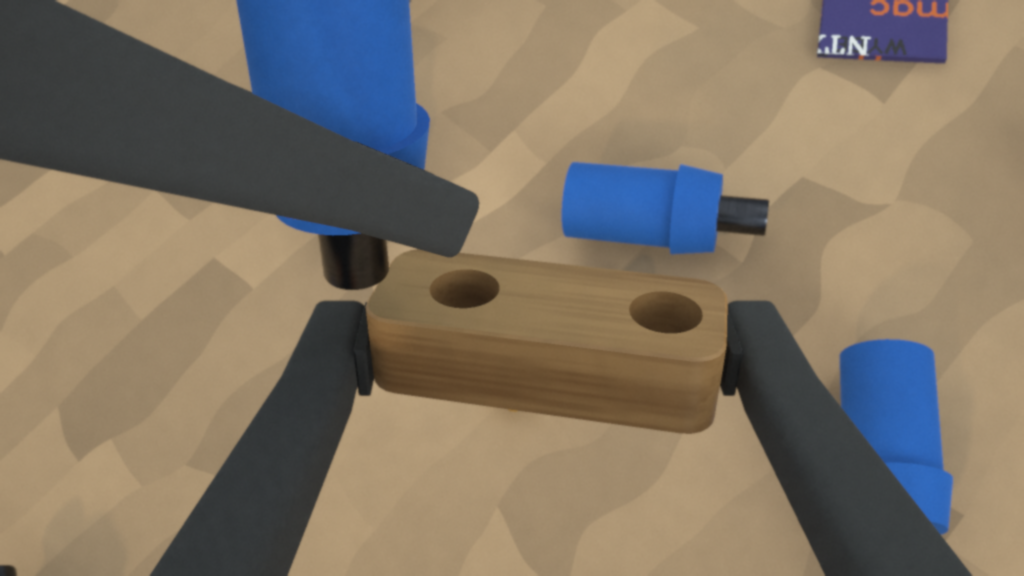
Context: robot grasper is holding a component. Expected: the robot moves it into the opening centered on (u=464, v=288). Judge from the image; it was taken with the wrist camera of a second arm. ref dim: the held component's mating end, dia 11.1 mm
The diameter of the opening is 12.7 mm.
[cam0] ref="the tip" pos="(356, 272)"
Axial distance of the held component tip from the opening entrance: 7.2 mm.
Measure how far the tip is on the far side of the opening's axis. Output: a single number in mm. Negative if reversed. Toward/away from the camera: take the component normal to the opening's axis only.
-3.6
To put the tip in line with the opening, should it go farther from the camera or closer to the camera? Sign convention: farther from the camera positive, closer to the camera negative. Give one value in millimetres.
3.6
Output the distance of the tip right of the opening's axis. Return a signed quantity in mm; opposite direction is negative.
-18.5
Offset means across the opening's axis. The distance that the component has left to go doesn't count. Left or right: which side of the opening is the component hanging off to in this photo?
left
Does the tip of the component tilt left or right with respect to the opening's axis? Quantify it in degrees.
0 degrees
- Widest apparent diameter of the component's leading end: 63 px
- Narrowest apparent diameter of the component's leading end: 33 px
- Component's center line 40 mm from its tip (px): (329, 41)
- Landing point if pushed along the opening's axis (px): (360, 307)
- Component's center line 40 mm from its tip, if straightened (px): (329, 41)
